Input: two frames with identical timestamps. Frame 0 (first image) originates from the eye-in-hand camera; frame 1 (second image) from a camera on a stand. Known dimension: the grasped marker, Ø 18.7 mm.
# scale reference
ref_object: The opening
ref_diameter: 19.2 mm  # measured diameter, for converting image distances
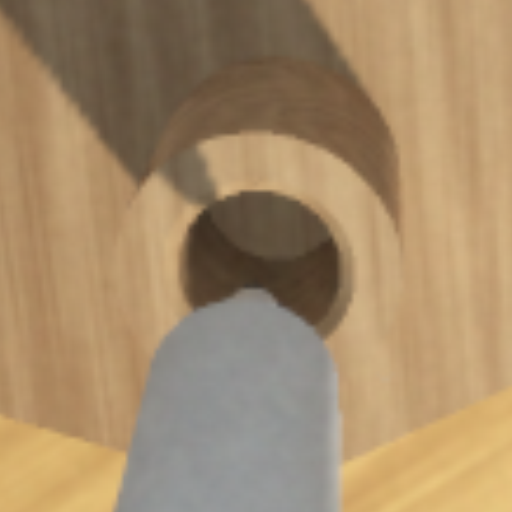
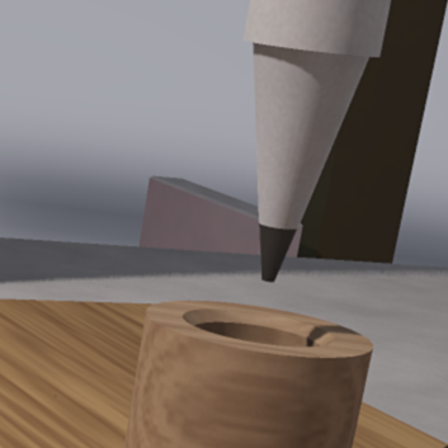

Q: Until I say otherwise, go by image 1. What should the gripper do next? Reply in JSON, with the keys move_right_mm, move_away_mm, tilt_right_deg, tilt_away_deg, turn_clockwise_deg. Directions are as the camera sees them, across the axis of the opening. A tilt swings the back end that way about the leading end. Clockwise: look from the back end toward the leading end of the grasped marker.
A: {"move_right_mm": 0.0, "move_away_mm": 0.2, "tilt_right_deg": -2, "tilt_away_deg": 0, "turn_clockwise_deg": 0}
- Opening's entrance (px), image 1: [258, 273]
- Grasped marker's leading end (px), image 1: [255, 289]
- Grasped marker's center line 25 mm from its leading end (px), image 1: [246, 363]
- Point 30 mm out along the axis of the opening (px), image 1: [241, 358]
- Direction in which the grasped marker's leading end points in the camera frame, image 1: [-0.06, -0.38, 0.92]
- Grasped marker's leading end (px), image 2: [268, 280]
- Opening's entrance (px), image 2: [258, 327]
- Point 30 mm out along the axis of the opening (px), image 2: [296, 120]
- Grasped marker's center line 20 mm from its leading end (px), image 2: [293, 142]
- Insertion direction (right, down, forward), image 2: [-0.11, 0.94, 0.31]
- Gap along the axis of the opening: 7.0 mm
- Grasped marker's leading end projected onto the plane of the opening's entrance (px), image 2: [259, 327]
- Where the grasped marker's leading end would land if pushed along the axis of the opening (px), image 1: [258, 271]

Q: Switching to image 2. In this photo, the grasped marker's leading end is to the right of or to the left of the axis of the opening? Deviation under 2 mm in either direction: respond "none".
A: none
